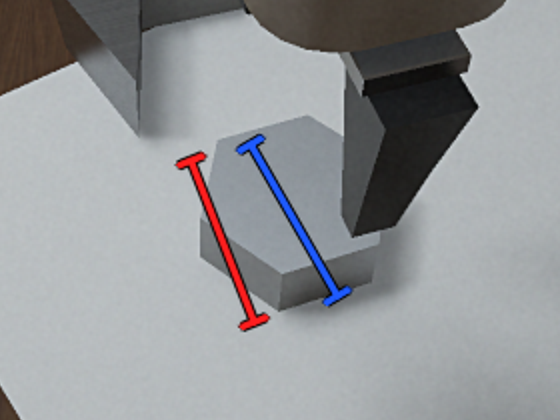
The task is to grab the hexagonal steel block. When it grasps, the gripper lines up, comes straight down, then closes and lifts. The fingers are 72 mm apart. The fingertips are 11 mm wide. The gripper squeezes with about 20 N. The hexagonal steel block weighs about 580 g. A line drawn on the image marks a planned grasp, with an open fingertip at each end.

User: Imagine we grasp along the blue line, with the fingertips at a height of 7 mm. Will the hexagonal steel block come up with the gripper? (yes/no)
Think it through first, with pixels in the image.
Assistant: Open fingertips: [250, 144] and [337, 296]
Way in: clear.
The fingers overlap it by 16 mm from their tips.
Width at the pads: 60 mm
Once gripped, the pads press on it head-on.
Weight: about 580 g
Center of mass: [293, 210], 1 mm horizontally from the middle of where it's gripped
The pads can hold that.
Answer: yes
